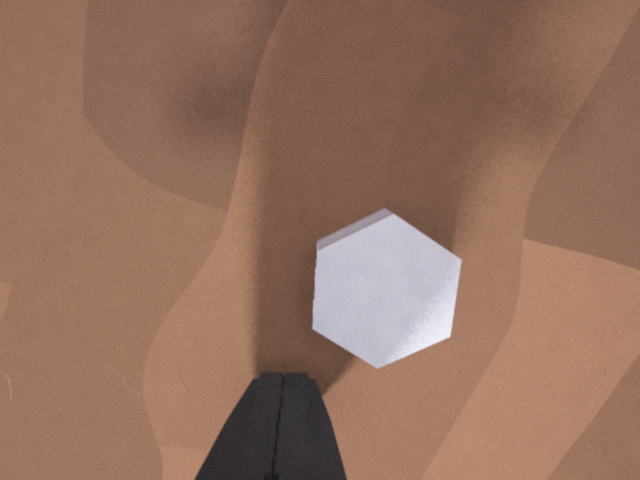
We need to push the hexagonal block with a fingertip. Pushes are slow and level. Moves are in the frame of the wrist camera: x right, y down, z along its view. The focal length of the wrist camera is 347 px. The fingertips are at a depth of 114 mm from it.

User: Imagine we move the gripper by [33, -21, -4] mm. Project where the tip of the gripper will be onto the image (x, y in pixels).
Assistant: [387, 336]

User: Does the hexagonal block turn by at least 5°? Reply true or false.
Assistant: true

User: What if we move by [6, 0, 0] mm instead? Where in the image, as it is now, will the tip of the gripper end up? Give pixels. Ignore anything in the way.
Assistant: [304, 395]
